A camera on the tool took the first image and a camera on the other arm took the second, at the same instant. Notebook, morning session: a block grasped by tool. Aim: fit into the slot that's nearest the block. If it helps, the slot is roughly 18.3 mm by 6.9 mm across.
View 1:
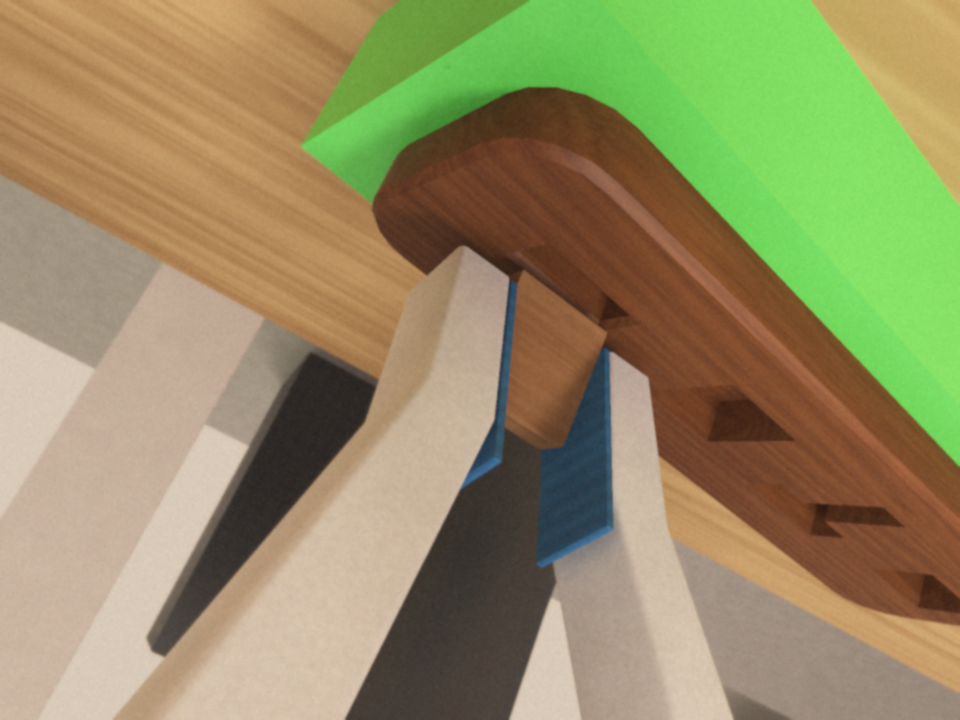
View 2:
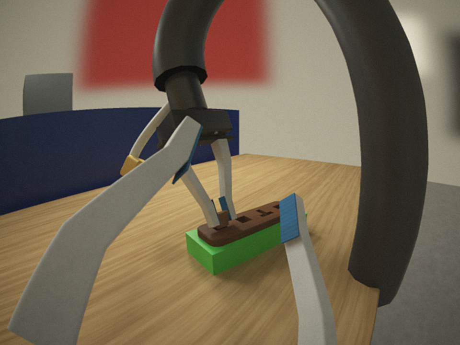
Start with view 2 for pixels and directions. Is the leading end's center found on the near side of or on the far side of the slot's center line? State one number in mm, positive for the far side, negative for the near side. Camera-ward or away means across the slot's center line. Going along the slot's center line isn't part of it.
-2
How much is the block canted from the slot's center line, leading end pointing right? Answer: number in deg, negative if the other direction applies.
0
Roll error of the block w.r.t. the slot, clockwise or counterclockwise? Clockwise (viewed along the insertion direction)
counterclockwise
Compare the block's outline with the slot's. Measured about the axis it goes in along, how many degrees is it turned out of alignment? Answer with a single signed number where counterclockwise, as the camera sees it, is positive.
+5 degrees
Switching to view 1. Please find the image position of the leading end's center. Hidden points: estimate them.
(556, 302)
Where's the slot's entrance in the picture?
(573, 289)
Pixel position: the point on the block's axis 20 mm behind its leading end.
(506, 421)
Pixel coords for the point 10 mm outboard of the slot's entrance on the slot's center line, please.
(549, 347)
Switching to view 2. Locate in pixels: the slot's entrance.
(220, 227)
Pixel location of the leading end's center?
(222, 226)
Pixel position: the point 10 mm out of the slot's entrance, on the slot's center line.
(220, 219)
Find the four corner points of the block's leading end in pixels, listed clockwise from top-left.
(216, 227), (225, 224), (228, 225), (218, 229)
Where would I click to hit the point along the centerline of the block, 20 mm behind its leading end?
(221, 211)
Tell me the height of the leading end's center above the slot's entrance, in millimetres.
2 mm
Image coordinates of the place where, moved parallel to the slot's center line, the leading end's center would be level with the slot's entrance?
(222, 227)
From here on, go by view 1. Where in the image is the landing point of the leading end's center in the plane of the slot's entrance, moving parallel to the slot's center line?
(560, 292)
